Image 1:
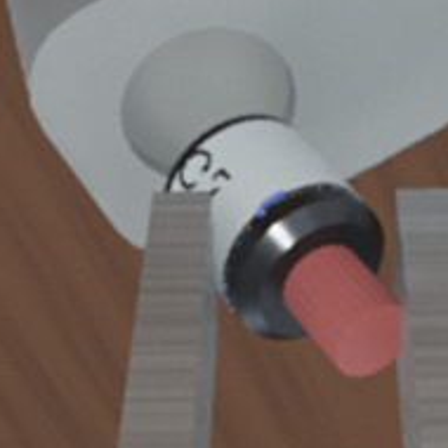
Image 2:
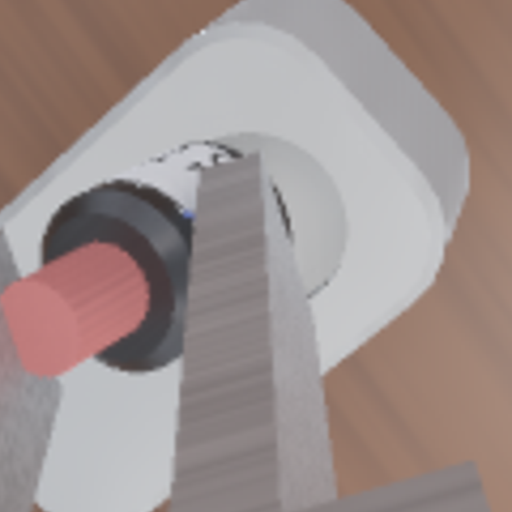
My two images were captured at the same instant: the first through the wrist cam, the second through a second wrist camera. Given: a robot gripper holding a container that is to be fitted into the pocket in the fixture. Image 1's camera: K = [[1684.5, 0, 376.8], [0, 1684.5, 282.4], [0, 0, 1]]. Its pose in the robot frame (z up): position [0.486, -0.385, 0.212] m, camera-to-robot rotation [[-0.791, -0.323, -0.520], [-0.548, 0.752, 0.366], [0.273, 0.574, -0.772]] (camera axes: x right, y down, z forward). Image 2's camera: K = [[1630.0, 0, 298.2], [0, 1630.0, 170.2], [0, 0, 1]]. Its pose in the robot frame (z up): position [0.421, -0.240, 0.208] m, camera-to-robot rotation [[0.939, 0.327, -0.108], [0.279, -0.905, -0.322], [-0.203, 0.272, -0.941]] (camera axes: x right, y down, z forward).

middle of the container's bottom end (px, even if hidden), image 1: (227, 175)
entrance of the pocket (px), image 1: (209, 107)
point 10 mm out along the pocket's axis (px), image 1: (225, 147)
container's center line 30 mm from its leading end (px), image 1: (349, 313)
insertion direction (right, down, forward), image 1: [-0.27, -0.57, 0.77]
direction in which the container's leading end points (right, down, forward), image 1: [-0.52, -0.56, 0.64]
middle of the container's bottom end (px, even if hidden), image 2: (223, 222)
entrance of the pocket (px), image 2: (254, 224)
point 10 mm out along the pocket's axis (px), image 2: (234, 250)
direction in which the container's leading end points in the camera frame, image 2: [0.47, -0.26, 0.84]
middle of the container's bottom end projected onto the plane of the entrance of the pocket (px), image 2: (244, 195)
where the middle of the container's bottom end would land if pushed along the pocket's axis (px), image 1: (210, 132)
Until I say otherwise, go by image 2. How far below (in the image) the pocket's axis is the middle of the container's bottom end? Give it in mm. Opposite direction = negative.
-3.6
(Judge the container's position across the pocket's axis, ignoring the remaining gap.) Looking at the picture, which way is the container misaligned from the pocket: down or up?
Up
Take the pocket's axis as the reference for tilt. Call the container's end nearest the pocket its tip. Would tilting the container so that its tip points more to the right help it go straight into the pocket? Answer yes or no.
no
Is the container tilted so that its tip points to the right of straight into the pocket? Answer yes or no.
yes
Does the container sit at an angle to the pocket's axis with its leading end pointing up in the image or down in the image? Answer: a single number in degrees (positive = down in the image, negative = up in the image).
-1
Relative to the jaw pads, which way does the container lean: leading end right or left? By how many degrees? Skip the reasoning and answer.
right, 29°
